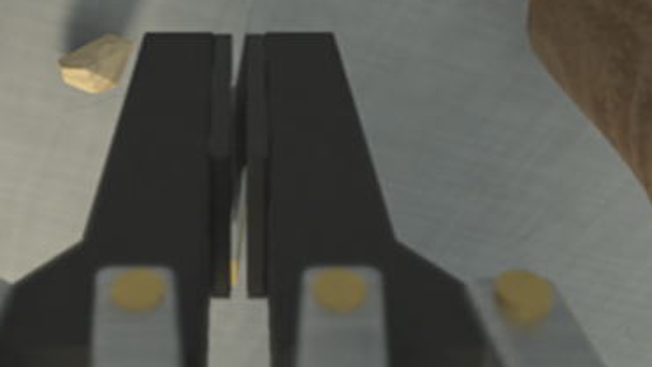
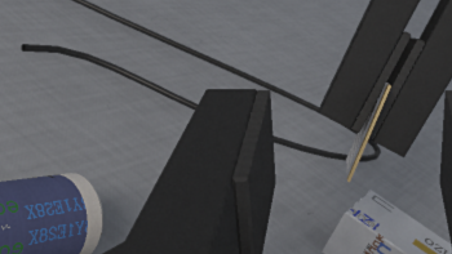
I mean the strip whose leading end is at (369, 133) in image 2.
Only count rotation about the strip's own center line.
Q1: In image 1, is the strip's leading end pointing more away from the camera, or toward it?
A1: away
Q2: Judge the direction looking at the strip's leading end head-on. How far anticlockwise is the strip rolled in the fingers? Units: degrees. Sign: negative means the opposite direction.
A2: 5
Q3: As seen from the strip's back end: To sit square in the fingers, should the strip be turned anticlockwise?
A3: yes
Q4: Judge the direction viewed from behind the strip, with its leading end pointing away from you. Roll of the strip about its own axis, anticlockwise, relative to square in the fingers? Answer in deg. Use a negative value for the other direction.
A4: -5
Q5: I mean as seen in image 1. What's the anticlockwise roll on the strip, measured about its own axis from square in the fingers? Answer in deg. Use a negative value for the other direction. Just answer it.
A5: -5
